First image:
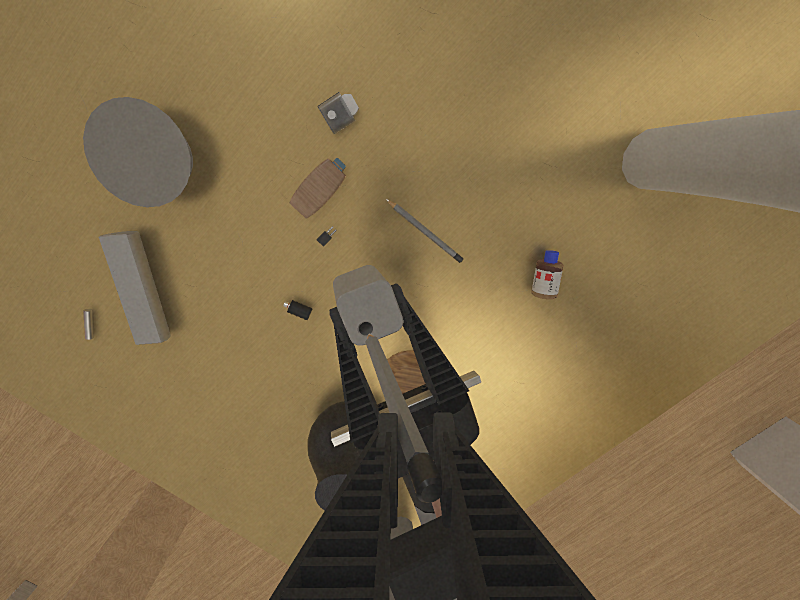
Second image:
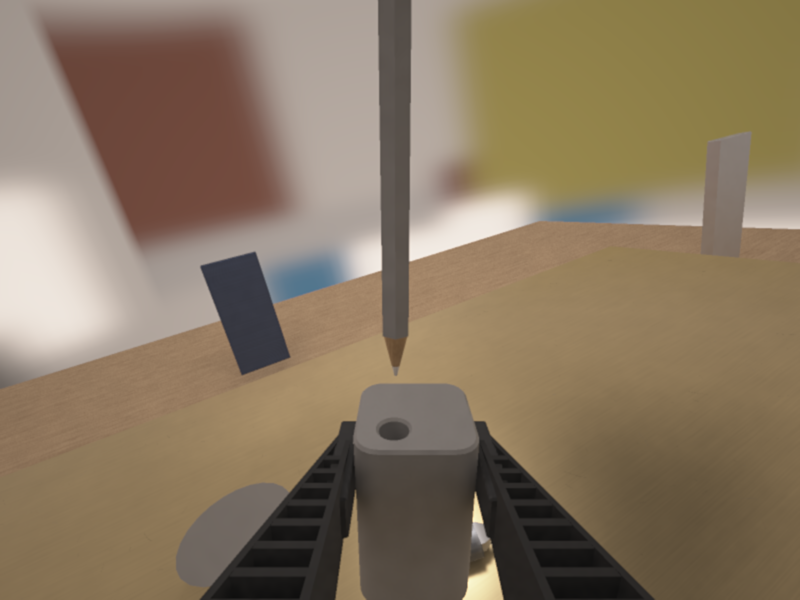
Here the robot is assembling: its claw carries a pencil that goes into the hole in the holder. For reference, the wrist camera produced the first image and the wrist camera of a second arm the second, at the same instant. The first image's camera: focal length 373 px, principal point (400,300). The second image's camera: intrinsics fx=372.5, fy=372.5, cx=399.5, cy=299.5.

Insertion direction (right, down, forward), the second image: [0.00, 0.95, 0.31]
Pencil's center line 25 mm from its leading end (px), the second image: (395,282)
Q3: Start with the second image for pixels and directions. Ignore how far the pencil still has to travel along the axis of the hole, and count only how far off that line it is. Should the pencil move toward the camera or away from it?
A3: toward
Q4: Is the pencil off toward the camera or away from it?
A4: away
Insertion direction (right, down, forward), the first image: [-0.21, -0.25, 0.94]
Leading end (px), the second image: (395,375)
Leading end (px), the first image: (369,334)
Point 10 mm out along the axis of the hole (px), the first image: (368,335)
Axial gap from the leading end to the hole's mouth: 15 mm
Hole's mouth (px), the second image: (394,428)
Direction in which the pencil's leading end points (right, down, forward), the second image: [0.00, 0.95, 0.31]
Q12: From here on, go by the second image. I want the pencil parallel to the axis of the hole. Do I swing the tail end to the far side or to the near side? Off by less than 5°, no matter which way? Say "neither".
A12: neither
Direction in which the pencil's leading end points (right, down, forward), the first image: [-0.21, -0.26, 0.94]
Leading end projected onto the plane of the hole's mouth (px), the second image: (395,423)
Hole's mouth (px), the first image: (366,329)
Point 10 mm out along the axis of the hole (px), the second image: (393,395)
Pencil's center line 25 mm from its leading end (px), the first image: (376,352)
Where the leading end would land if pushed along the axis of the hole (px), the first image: (365,325)
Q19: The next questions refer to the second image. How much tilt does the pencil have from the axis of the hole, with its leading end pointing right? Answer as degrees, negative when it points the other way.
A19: 0
